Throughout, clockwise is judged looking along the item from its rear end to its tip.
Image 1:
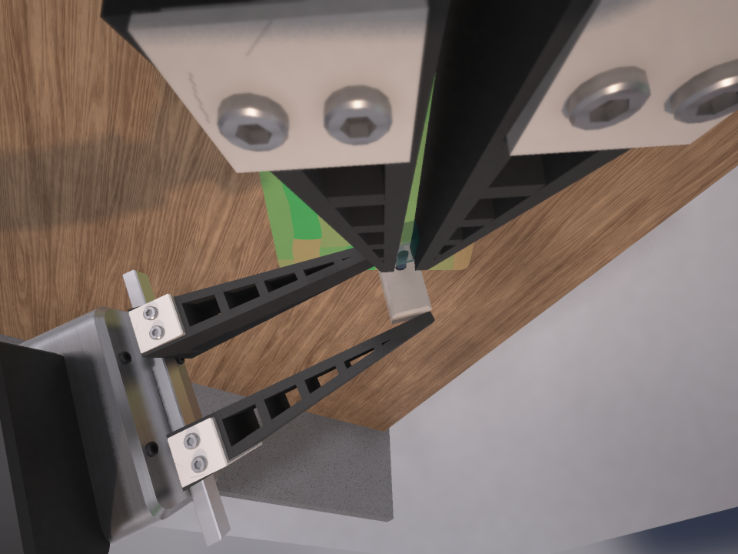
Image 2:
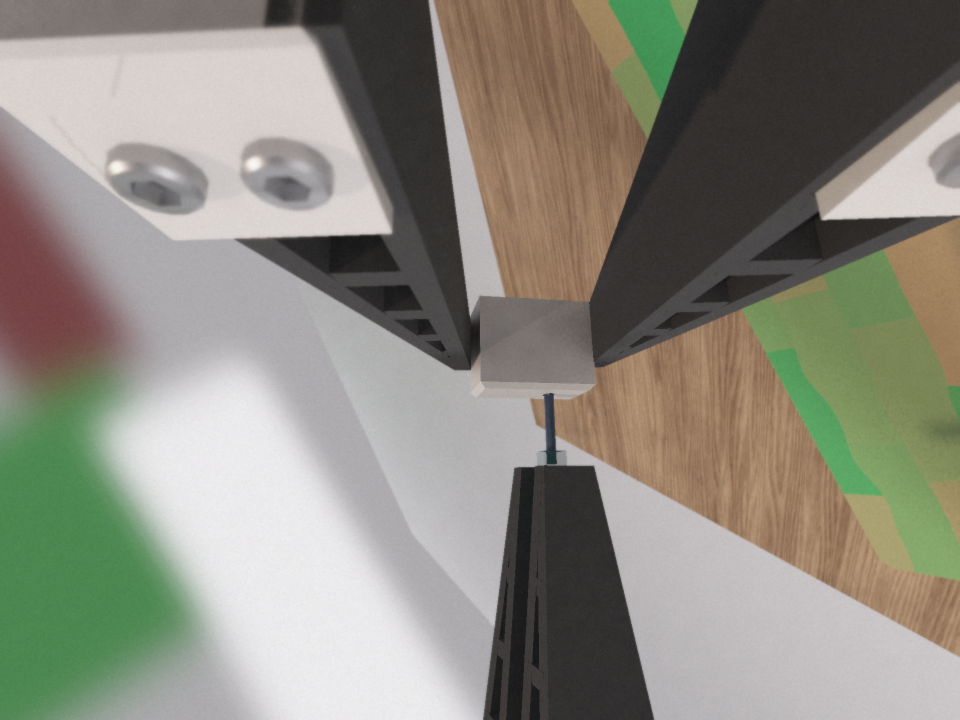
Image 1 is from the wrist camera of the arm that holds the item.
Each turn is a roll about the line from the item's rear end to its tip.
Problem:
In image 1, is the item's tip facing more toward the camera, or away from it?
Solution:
Away
